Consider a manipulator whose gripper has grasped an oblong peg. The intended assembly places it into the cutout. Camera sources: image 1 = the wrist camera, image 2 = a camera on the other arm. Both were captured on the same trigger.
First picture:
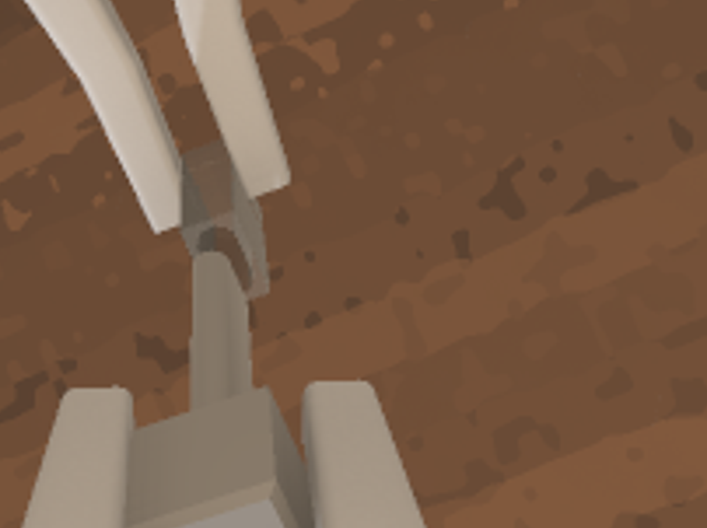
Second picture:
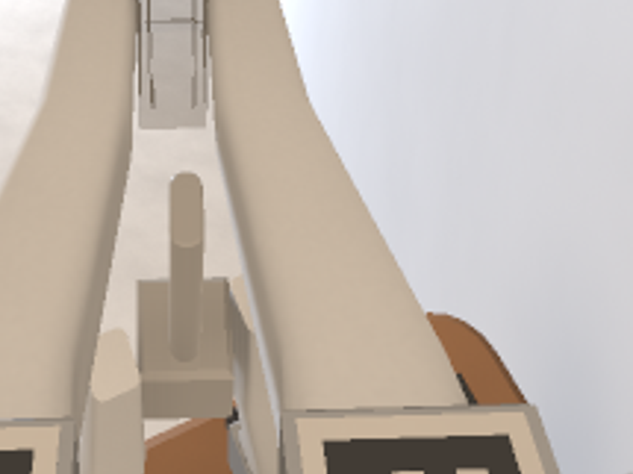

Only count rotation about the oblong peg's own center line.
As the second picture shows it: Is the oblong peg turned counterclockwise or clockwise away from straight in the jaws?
Clockwise
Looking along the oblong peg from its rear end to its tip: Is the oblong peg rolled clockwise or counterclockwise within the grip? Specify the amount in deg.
20 degrees counterclockwise
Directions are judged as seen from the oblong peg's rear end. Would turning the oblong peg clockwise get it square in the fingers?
Yes
